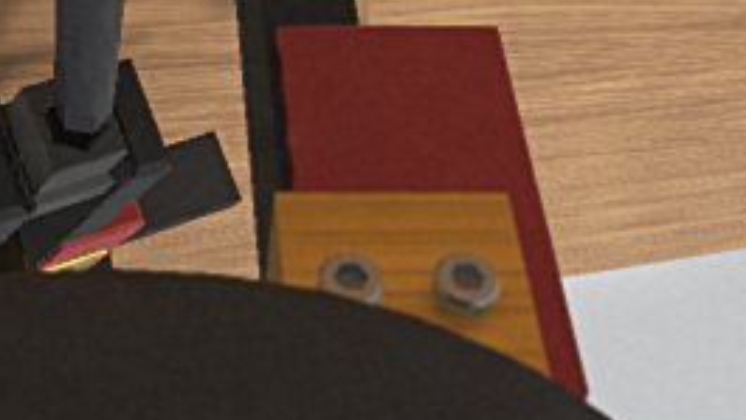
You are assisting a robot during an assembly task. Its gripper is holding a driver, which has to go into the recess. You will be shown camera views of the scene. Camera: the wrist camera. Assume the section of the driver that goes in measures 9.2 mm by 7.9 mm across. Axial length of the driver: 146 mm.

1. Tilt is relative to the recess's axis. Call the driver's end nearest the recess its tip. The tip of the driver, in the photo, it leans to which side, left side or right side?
right
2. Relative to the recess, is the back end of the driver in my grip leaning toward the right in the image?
No
